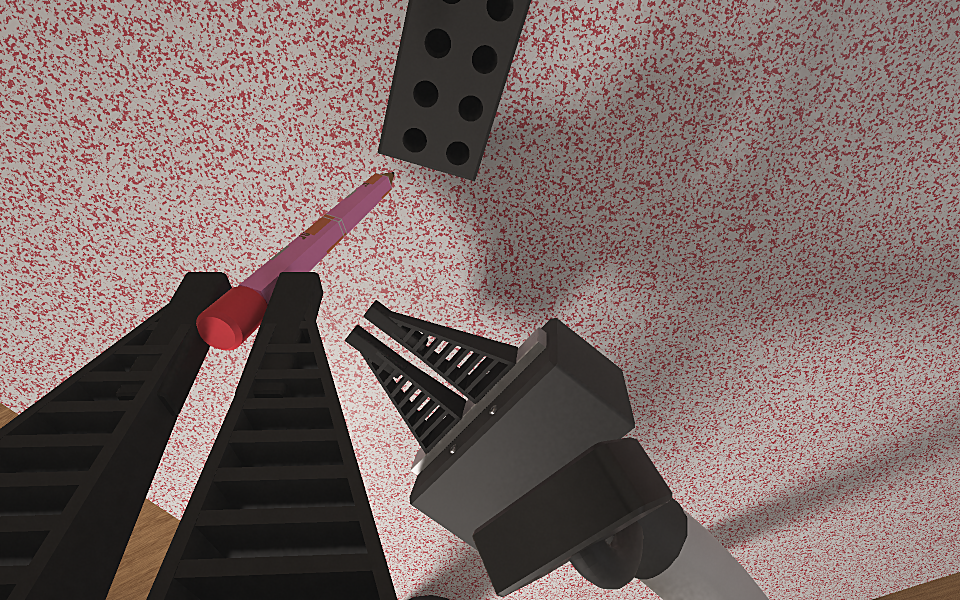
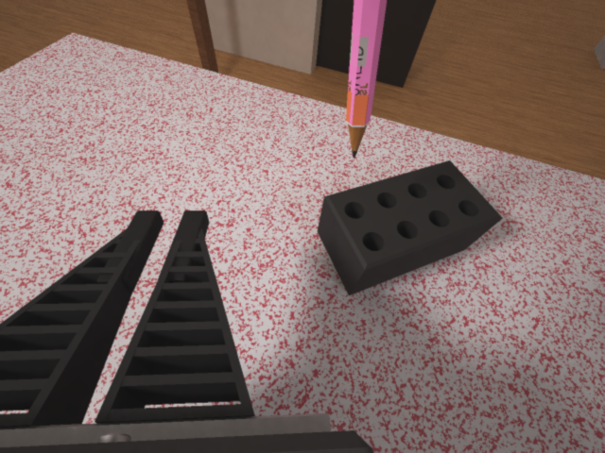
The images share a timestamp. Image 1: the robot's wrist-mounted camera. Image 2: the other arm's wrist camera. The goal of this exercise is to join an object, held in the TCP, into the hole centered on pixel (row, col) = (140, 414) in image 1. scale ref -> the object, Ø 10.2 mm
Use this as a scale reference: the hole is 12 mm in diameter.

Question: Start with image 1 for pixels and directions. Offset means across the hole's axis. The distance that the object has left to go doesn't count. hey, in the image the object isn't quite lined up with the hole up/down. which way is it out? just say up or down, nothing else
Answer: down

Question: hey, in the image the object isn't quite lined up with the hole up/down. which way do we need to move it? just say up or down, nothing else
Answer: up

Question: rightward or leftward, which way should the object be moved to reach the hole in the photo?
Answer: rightward

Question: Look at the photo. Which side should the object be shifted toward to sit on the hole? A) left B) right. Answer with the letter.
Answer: B

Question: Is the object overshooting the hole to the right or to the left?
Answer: left

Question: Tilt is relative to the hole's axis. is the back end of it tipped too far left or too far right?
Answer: left
